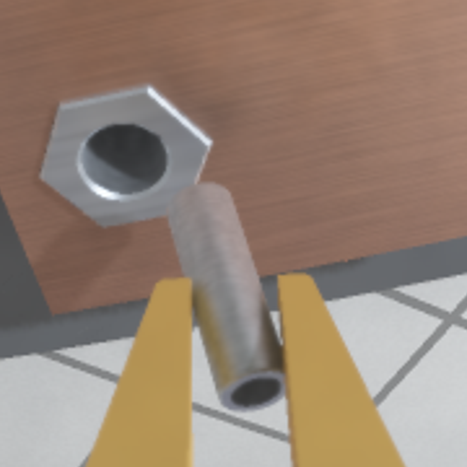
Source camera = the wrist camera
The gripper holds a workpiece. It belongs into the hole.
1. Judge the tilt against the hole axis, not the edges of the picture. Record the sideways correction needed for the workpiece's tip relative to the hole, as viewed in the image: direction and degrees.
Right, 12.1°
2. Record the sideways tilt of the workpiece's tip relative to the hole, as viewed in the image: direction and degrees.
Left, 12.1°
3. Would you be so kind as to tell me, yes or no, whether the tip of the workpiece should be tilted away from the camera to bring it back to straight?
Yes
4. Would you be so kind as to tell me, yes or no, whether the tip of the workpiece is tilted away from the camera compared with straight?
No
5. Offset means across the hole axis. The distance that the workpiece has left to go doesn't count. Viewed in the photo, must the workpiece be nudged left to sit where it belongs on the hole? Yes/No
Yes
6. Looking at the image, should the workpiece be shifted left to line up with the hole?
Yes
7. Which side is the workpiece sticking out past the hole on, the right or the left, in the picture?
right
